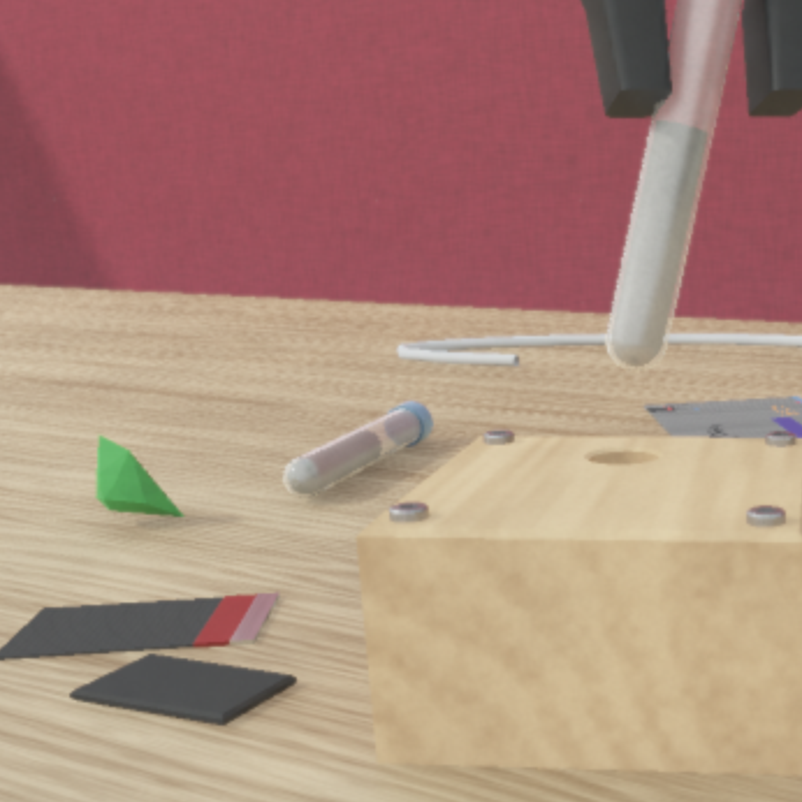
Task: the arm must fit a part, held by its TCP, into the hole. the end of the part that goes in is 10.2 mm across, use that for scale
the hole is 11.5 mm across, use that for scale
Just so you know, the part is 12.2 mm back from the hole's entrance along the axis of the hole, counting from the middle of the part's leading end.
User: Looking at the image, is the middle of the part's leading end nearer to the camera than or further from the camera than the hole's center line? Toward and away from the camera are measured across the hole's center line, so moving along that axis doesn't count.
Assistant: further
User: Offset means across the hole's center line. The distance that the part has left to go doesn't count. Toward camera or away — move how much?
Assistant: 11 mm toward the camera.
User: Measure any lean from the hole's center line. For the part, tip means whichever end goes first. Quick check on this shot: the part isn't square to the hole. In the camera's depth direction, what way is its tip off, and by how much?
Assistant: Toward the camera, 7°
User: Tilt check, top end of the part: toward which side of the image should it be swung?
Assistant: Left
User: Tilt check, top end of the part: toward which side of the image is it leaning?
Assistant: Right
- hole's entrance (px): (623, 455)
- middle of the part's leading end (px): (630, 370)
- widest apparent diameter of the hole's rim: 71 px
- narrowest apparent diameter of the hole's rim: 16 px
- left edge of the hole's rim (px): (588, 456)
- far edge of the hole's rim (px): (623, 447)
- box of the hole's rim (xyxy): [588, 447, 658, 463]
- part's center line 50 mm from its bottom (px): (695, 69)
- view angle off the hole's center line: 77 deg
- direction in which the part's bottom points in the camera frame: [-0.22, 0.97, 0.13]
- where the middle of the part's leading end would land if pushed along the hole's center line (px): (632, 441)
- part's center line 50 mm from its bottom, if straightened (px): (620, 55)
